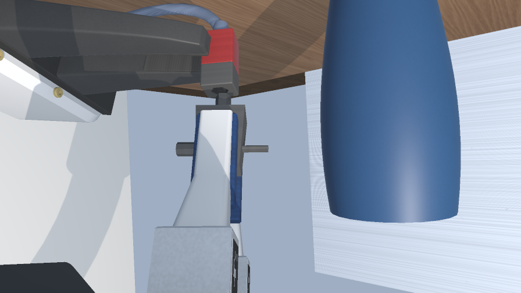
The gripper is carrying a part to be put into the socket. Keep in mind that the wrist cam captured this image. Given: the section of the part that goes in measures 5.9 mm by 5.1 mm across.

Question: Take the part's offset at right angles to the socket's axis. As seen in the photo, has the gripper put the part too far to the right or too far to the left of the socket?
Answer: It has put it too far to the right.
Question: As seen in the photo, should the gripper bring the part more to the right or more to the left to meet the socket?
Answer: It should bring it more to the left.
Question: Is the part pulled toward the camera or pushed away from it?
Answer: pulled
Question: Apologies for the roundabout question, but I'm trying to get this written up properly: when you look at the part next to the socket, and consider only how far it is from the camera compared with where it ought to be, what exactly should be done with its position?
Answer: Move it farther from the camera
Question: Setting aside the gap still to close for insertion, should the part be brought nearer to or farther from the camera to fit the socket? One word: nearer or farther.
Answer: farther
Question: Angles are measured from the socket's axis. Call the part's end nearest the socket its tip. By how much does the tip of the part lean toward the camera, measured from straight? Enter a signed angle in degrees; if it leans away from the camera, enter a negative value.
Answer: -8°
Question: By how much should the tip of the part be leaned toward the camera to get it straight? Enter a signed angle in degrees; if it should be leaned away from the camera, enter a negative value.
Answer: 8°
